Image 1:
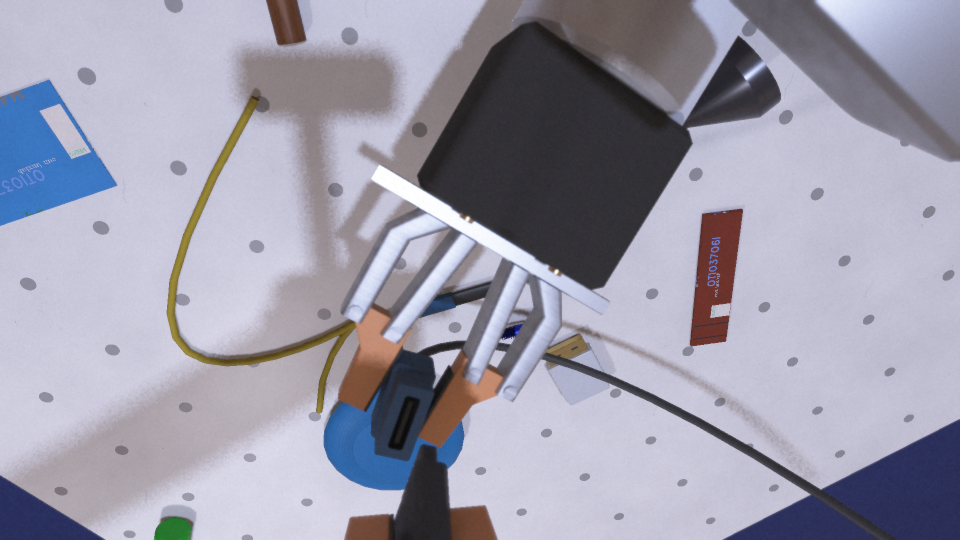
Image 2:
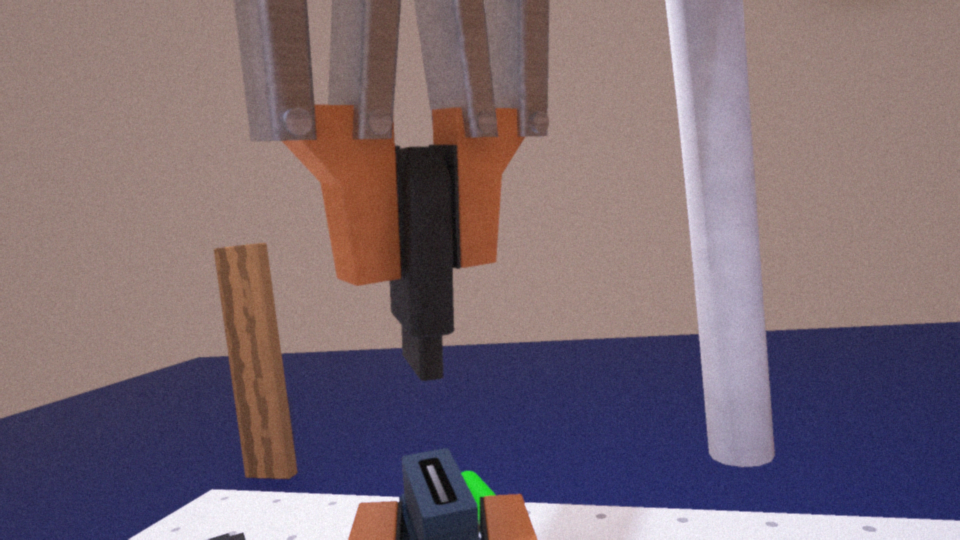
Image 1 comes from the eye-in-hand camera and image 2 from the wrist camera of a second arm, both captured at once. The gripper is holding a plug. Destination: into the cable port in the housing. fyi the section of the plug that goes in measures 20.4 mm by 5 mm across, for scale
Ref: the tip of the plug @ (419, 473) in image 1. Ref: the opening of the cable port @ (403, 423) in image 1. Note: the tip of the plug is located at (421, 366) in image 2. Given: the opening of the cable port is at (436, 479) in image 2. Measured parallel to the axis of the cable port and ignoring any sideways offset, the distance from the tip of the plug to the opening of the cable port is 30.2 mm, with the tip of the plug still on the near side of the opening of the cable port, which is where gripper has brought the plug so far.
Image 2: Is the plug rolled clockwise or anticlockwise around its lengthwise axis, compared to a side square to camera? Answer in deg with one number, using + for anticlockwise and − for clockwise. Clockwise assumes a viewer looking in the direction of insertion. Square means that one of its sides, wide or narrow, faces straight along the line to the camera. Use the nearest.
12
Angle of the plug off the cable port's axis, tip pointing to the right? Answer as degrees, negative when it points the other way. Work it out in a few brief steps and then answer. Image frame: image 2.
Tip at (421, 366)
30 mm back along its center line: (417, 229)
If it were straight, that would be at (413, 230)
The difference has a component of 3.6 px to the right
At about 4.78 px/mm, that's 3.6 / 4.78 = 0.8 mm
Its rear end leans asin(0.8 / 30) = 2° that way, so its tip points to the left
Answer: -2
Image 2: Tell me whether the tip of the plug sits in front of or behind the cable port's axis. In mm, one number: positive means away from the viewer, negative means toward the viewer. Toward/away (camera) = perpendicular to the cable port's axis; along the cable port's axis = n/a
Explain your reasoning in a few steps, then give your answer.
Image 2: tip at (421, 366), cable port at (436, 479)
Image 1: tip at (419, 473), cable port at (403, 423)
Let g be the gap along the axis, d the offset away from image 2's camera, and s the offset to the right in image 2
s ≈ -1.9 mm
In image 2 it looks 23.8 mm out along the axis: 0.86 g + 0.51 d = 23.8
In image 1 it looks 3.7 mm across the axis (right is positive): -0.51 d - 0.86 s = 3.7
Solving: g = 30.1 mm, d = -4.1 mm
Answer: -4.1
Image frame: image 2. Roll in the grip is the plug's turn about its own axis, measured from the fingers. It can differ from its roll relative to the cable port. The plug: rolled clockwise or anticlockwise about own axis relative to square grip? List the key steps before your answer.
Across its tip, its midline runs from (410, 367) to (433, 364)
Square in the fingers, that would run from (411, 368) to (431, 363)
So it's rolled about 19° clockwise
Answer: clockwise
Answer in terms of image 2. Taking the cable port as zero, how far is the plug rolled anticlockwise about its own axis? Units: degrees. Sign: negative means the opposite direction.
1
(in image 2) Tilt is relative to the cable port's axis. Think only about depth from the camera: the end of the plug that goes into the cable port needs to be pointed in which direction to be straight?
Away from the camera
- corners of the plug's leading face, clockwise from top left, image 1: (421, 442), (438, 446), (417, 503), (400, 499)
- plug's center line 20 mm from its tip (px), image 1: (418, 525)
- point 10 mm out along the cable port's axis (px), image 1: (404, 441)
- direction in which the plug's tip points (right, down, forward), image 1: [-0.09, -0.35, 0.93]
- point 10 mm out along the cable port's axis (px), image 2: (434, 440)
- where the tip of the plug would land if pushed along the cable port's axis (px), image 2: (429, 490)
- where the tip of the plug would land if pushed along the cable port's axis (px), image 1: (414, 416)
